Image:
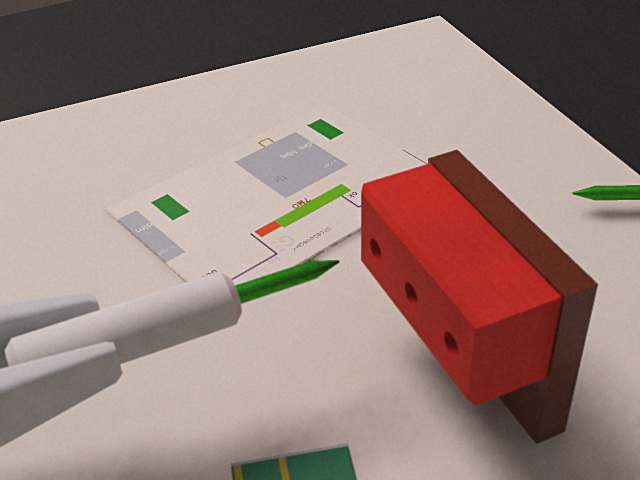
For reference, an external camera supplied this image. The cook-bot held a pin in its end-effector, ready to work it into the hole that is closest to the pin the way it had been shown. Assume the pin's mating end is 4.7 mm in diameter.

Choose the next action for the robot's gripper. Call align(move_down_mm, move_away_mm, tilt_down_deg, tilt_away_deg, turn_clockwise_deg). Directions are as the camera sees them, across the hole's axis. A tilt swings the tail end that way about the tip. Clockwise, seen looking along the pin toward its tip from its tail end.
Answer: align(0.2, 0.1, 0, 0, 0)
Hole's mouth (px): (375,249)
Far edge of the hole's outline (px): (371,251)
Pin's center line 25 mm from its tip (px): (244,292)
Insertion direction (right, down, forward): [0.91, -0.29, 0.30]
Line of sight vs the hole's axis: 69°
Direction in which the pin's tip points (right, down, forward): [0.91, -0.29, 0.30]
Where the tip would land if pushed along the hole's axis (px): (375,249)
